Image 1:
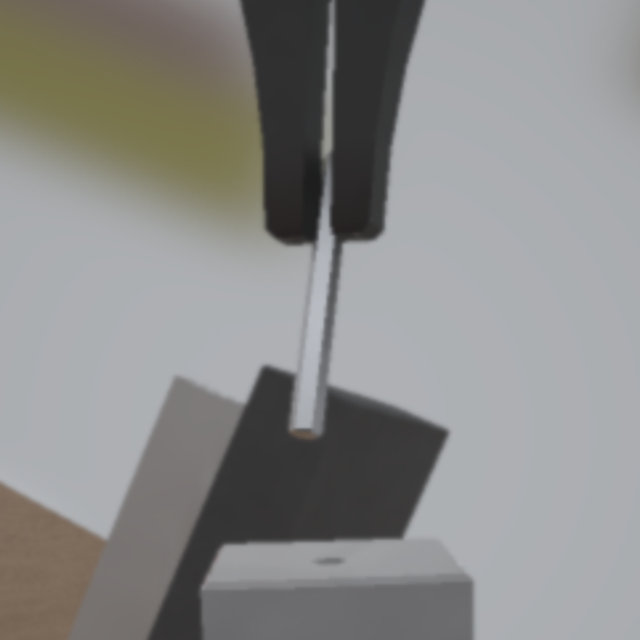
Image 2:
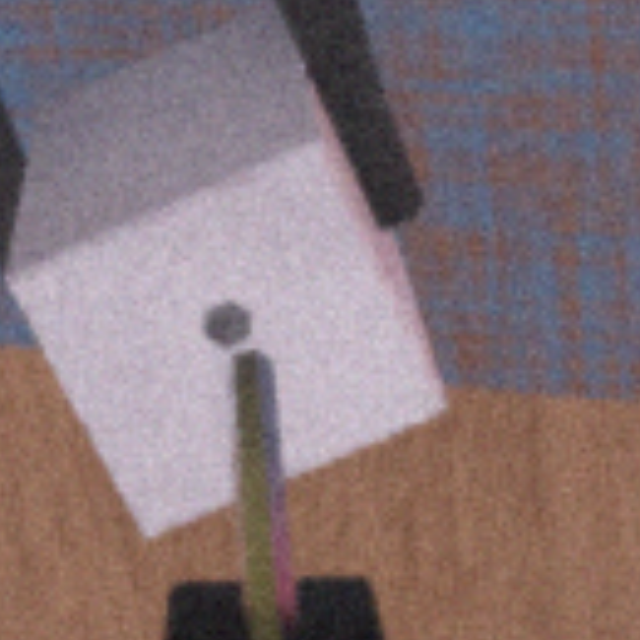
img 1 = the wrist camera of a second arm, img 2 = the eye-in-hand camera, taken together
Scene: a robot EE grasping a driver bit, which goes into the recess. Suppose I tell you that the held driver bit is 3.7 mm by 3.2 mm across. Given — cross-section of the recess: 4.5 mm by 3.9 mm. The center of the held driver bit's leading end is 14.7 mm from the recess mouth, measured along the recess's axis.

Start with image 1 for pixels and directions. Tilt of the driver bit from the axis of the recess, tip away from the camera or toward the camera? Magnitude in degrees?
Toward, 20.2°
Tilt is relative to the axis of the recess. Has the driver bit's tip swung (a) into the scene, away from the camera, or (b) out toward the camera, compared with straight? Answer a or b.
b
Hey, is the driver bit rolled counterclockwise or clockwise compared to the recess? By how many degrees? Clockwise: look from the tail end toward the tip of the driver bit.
Hard to tell from this view: somewhere between 19.0° clockwise and 9.0° counterclockwise. I'd look again from closer, or from another side.
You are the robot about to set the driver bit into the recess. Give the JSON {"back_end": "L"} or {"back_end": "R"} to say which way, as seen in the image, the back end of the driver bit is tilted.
{"back_end": "R"}
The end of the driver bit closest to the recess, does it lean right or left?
It leans left.
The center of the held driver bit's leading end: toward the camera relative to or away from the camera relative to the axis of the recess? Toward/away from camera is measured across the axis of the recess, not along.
Toward
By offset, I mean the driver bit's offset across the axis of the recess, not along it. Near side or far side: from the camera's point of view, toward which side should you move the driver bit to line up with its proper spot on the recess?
Far side
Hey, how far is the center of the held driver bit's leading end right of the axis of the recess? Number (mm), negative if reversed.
-2.2
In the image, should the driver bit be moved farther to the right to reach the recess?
Yes
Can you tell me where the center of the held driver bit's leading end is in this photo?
[305, 434]
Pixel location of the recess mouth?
[329, 561]
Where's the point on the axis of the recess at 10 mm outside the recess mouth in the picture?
[326, 474]
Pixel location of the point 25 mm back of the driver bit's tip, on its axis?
[328, 236]
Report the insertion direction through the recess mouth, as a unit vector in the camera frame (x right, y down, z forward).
[0.03, 1.00, 0.05]
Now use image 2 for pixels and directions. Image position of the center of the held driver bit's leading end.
[249, 363]
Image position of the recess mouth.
[227, 324]
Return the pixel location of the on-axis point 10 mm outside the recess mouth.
[231, 373]
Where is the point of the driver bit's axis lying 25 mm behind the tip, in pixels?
[269, 625]
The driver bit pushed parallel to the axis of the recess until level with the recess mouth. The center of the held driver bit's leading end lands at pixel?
[241, 292]
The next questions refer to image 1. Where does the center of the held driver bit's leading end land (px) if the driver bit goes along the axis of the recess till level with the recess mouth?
[309, 565]
